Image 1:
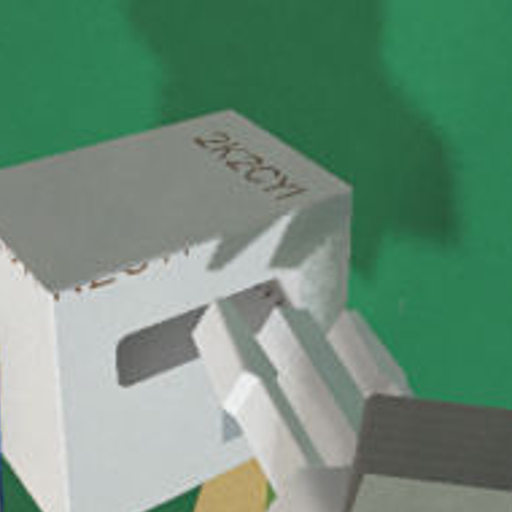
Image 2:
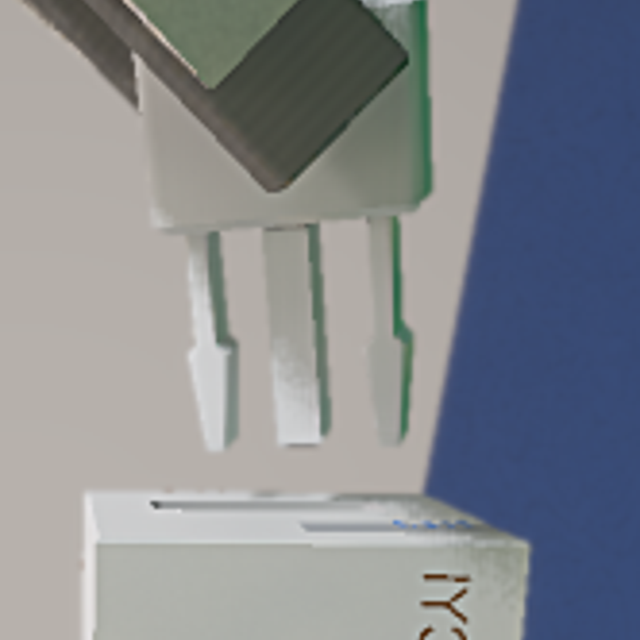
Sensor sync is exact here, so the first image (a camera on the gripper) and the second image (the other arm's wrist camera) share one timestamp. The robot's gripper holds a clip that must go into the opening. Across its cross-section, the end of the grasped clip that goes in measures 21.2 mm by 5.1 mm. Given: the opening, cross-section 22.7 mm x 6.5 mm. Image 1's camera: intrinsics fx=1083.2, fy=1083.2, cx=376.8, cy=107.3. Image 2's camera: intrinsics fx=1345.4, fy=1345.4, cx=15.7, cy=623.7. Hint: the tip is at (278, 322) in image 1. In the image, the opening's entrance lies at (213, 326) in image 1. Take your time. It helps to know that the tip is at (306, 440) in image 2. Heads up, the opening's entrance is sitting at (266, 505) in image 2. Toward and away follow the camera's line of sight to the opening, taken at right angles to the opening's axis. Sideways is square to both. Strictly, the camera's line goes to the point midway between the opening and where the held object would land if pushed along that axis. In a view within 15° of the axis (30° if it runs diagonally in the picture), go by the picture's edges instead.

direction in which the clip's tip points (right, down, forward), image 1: [-0.48, -0.56, 0.68]

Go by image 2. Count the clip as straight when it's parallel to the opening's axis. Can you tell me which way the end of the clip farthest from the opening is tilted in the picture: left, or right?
Left

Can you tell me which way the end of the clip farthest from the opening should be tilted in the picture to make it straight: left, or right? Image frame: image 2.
Right
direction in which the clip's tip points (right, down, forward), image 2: [0.16, 0.90, 0.41]

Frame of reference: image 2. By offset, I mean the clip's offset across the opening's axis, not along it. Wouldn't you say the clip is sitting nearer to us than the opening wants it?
No

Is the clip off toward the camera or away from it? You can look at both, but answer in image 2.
away
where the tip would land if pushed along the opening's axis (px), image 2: (302, 502)
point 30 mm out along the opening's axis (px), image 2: (281, 188)

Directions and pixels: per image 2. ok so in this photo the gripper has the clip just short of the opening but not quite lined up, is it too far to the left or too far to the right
too far to the right

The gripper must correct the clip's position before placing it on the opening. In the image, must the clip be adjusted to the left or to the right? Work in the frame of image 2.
To the left

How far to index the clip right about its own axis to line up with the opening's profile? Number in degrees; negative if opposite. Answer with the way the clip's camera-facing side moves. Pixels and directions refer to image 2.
24
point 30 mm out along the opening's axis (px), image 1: (395, 494)
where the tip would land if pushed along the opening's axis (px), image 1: (245, 294)
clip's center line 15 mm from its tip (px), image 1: (345, 432)

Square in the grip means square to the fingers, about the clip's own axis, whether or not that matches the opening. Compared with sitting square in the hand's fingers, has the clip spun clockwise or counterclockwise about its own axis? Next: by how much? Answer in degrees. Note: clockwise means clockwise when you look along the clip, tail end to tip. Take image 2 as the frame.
clockwise, 24°
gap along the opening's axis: 6.2 mm

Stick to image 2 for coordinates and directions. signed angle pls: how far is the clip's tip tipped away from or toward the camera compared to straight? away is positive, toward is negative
+13°

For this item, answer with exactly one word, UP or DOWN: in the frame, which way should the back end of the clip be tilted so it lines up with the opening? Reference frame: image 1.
UP
